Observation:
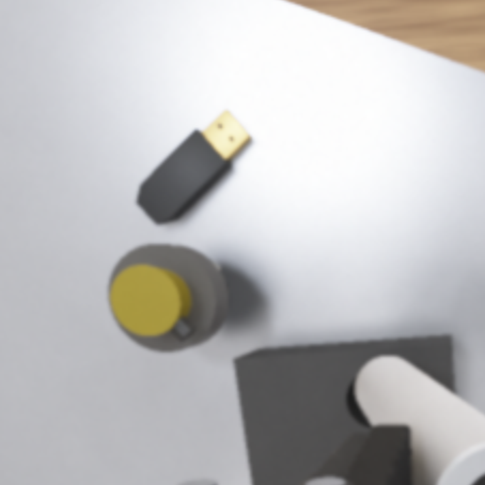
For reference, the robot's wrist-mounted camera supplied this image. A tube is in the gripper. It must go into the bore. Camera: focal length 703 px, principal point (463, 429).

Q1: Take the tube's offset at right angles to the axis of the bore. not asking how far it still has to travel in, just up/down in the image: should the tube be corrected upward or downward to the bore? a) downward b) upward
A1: a

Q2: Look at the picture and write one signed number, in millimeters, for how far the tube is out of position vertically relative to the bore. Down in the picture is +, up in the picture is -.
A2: -8.0 mm

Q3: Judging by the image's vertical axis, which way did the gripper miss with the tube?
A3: Up

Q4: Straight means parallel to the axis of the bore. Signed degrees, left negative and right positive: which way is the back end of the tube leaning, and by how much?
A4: +15°

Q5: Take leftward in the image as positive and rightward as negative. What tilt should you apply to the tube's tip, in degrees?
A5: -15°

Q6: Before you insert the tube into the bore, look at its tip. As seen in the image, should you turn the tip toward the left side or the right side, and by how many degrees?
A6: The right side, 15 degrees

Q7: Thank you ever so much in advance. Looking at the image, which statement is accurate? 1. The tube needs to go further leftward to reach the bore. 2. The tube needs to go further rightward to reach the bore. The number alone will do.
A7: 1

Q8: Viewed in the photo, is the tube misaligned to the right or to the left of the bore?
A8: Right
